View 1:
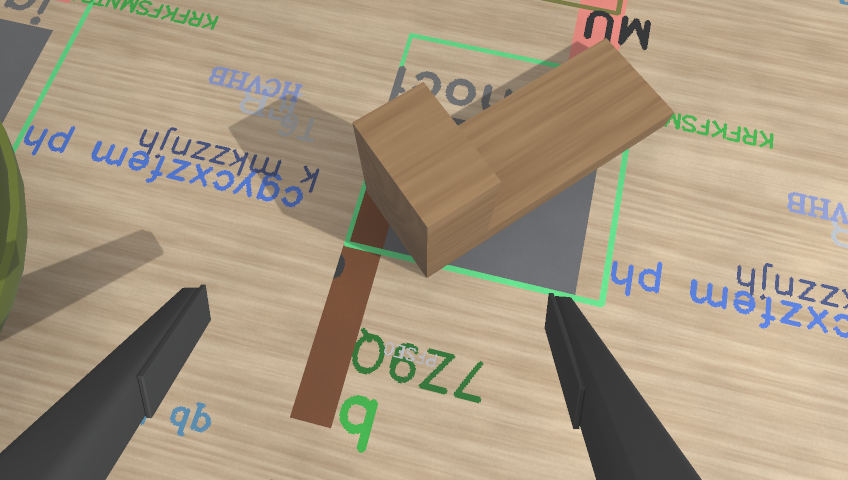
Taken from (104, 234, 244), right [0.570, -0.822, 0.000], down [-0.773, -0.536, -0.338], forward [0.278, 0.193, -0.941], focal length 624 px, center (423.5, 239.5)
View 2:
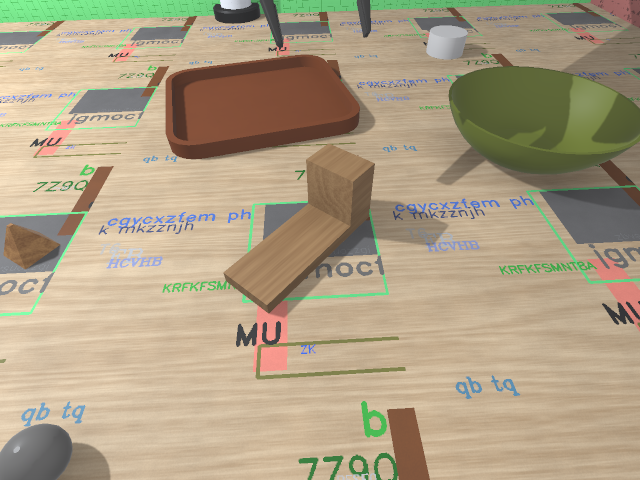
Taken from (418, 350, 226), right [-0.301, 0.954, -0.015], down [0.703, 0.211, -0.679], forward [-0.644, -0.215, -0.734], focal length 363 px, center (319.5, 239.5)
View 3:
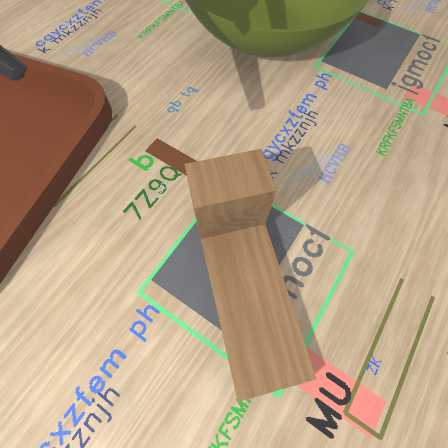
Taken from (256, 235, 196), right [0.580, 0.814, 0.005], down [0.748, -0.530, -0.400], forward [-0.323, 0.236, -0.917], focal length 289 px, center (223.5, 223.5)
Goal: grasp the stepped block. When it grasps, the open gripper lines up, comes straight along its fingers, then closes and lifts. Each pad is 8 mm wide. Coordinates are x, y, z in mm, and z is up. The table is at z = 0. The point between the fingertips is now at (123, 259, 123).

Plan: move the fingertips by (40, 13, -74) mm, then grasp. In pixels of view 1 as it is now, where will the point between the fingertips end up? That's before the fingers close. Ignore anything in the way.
(432, 239)

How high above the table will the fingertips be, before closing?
50 mm

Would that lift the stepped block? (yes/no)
no
